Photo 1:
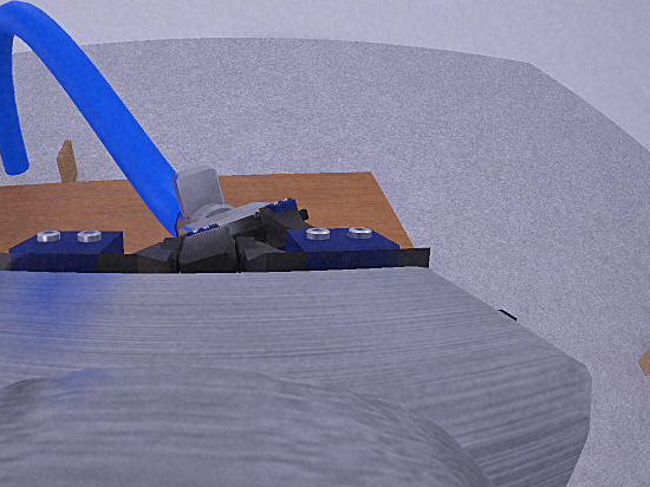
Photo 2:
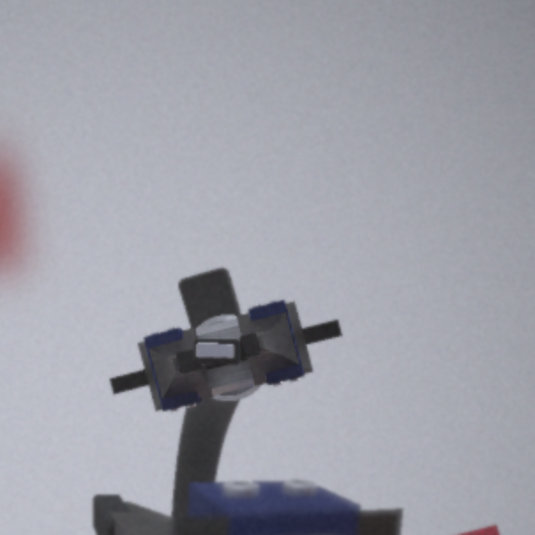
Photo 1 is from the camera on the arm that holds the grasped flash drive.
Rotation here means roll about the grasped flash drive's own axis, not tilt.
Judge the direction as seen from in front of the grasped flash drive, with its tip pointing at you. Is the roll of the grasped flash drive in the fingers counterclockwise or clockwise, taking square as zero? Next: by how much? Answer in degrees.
clockwise, 15 deg

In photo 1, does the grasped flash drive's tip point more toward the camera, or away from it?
away

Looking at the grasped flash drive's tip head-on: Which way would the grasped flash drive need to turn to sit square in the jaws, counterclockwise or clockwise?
counterclockwise

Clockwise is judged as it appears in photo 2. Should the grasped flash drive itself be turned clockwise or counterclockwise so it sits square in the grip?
counterclockwise

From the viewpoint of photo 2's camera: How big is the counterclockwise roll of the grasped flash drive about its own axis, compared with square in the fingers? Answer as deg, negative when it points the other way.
-15
